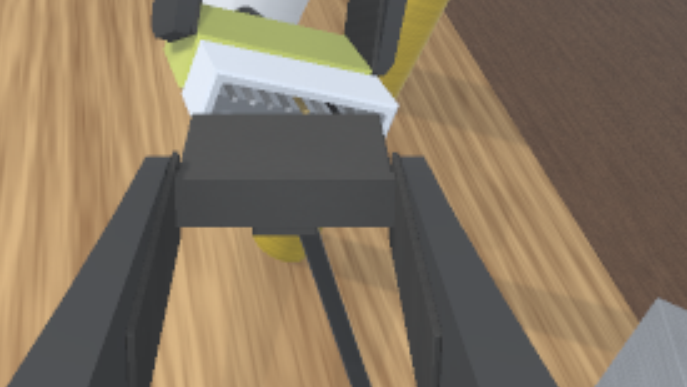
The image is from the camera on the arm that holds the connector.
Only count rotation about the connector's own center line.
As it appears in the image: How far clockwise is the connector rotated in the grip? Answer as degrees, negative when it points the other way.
0

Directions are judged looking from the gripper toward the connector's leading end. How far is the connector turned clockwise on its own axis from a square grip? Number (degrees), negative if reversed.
0
